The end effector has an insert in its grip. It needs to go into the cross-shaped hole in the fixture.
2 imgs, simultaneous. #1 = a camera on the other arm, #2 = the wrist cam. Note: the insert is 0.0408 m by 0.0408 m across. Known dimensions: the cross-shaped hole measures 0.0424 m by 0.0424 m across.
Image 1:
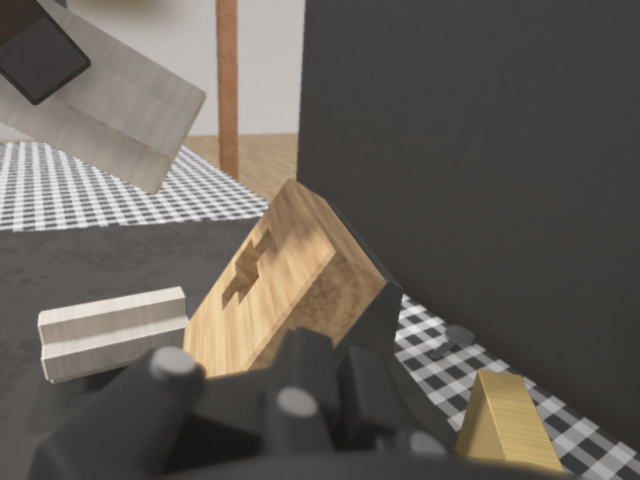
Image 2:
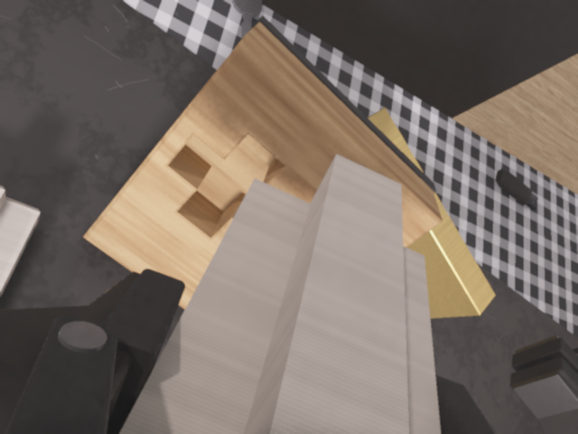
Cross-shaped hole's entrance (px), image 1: (244, 268)
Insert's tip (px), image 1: (181, 146)
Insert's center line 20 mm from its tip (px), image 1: (127, 118)
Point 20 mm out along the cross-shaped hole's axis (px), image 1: (206, 249)
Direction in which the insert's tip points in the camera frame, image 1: [0.83, 0.42, 0.37]
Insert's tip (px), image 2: (327, 238)
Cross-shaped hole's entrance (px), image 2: (227, 190)
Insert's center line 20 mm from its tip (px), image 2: (314, 297)
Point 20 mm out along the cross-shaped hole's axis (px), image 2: (212, 220)
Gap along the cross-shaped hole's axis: 52.2 mm
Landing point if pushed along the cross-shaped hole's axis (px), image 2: (335, 149)
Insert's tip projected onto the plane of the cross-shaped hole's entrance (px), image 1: (295, 216)
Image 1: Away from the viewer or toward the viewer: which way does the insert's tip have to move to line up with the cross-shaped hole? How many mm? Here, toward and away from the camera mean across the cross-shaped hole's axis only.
26.2 mm away
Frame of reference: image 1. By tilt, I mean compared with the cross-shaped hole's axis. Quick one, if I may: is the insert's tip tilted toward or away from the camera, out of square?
Toward
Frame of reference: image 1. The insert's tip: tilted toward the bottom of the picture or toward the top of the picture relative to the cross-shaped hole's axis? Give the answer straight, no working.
Up
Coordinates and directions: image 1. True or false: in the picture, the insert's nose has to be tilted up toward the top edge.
False
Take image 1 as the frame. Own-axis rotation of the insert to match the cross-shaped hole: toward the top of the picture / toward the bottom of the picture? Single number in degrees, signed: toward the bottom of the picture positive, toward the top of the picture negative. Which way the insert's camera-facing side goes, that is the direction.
19.5
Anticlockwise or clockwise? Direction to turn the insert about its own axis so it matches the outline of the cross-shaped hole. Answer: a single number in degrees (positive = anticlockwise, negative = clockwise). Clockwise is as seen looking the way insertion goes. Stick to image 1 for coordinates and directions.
-19.5
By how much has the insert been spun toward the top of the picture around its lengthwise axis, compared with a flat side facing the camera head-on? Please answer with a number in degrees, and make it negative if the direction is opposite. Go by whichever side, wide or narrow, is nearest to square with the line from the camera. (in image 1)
7.4
